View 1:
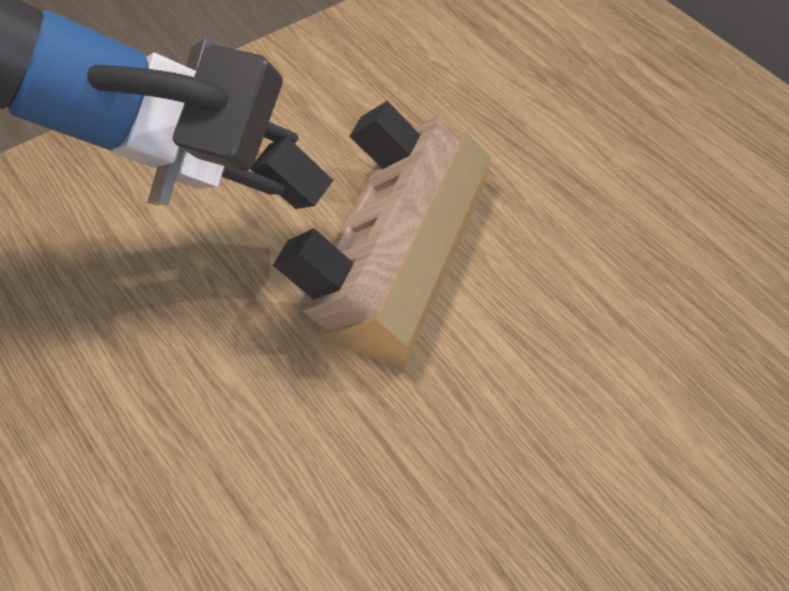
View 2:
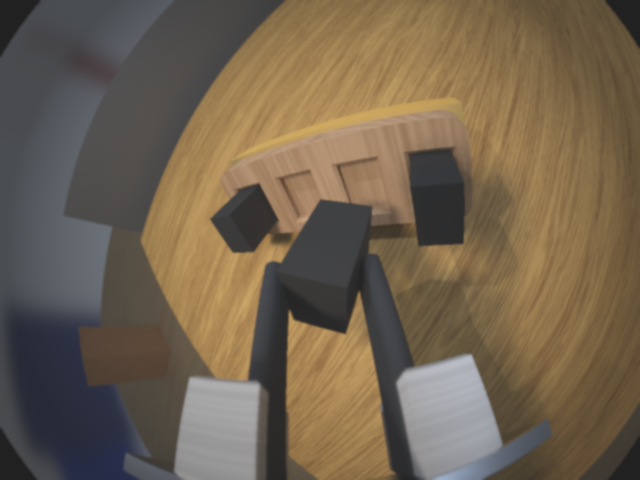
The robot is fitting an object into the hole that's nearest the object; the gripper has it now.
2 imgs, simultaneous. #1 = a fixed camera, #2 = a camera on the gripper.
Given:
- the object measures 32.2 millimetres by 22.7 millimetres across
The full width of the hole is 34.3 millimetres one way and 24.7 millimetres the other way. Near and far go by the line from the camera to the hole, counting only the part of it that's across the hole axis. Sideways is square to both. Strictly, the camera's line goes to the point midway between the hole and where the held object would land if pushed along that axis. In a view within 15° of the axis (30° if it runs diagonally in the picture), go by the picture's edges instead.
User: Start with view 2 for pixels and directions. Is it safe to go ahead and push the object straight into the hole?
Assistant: No. Twist the object 17° counterclockwise, as seen from its back end. Then slide it straight in.

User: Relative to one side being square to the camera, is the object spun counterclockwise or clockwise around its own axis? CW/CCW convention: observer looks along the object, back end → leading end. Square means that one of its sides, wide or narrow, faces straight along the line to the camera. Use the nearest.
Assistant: Counterclockwise
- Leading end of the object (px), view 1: [314, 195]
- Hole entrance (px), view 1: [356, 233]
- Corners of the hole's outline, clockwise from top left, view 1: [348, 227], [378, 214], [364, 240], [335, 252]
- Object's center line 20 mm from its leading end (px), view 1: [292, 175]
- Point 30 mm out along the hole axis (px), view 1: [325, 205]
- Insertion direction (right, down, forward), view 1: [0.68, 0.60, 0.42]
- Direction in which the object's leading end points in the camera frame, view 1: [0.68, 0.60, 0.42]
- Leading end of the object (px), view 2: [346, 231]
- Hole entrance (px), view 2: [362, 189]
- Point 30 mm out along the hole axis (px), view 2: [351, 218]
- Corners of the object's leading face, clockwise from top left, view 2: [320, 198], [372, 205], [367, 259], [325, 251]
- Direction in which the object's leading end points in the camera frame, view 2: [0.32, -0.66, 0.68]
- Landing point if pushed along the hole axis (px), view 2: [362, 188]
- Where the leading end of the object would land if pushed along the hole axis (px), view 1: [356, 233]
